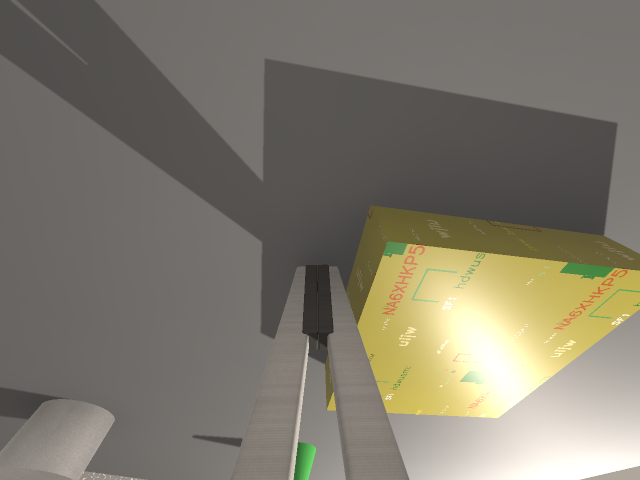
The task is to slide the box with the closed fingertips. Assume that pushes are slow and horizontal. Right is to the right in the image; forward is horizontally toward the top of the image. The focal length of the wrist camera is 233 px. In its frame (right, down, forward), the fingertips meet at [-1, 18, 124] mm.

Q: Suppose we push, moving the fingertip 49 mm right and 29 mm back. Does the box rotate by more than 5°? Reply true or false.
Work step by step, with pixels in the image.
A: The push goes from [317, 273] to [399, 309].
In the image, it goes mostly right.
The center of mass is at [447, 334]. Projected to the push's height, it's at [441, 322].
The push's line passes through the center of mass.
Pushing right, through the center of mass, slides it with almost no turn.
Answer: false
